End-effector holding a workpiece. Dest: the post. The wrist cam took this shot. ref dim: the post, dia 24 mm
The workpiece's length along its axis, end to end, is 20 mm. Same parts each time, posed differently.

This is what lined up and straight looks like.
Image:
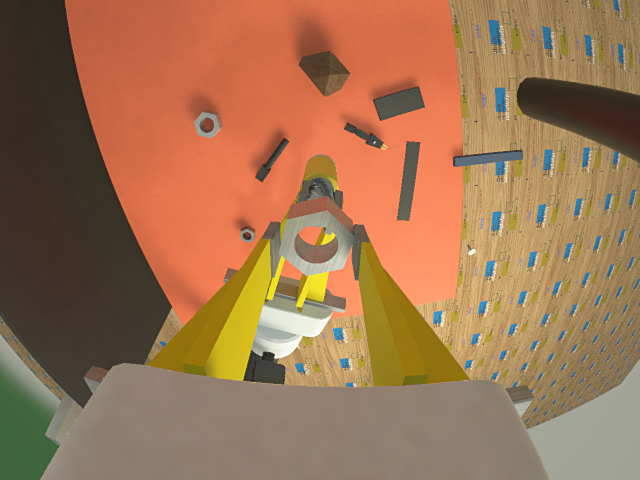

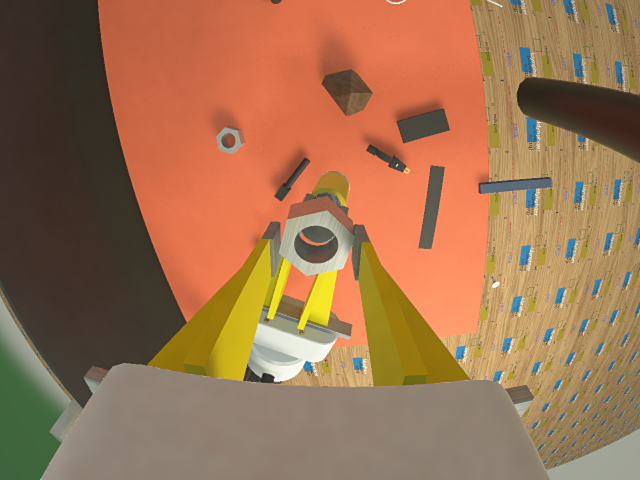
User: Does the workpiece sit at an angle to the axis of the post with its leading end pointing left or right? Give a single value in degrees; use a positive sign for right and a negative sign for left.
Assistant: -8

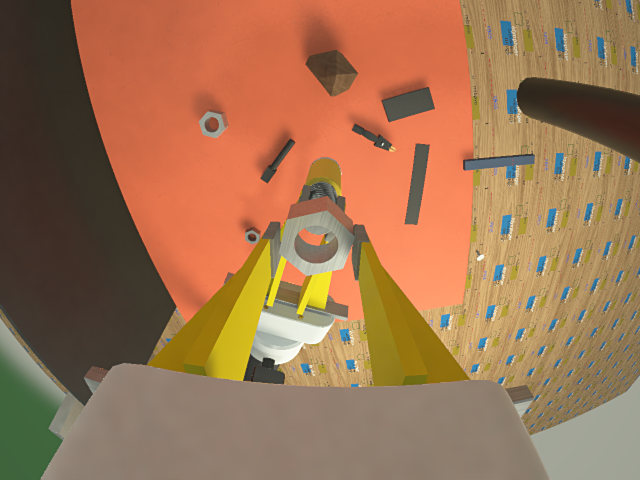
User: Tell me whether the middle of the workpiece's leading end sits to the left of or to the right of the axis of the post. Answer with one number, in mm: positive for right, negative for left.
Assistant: 0.0
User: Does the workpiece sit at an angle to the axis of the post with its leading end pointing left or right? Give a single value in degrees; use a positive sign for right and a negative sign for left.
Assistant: -2

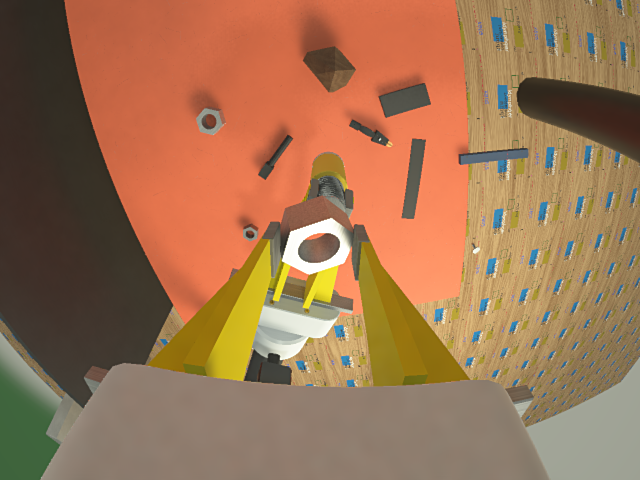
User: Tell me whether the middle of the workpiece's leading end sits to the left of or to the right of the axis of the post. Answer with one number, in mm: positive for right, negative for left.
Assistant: -10.2
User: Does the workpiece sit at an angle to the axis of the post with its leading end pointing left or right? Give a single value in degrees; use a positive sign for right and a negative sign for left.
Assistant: -15

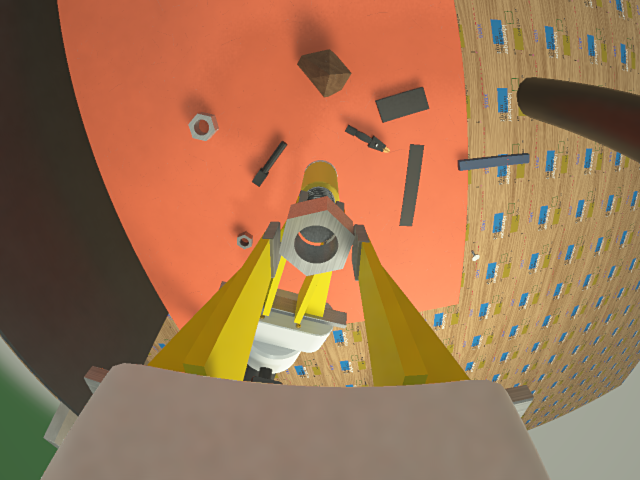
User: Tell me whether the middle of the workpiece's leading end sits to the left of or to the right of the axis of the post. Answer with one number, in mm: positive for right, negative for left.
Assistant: 0.0
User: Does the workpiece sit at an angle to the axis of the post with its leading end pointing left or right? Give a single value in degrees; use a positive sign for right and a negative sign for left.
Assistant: 0

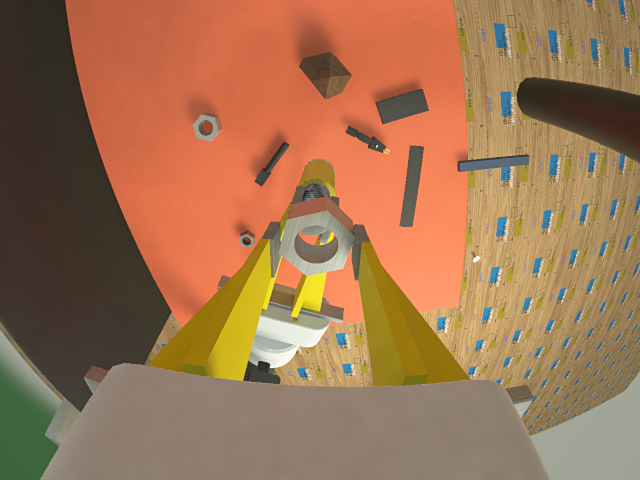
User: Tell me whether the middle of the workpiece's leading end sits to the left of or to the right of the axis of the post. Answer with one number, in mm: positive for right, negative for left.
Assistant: +3.9
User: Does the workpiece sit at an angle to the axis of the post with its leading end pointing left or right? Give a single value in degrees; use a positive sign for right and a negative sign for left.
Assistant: -1
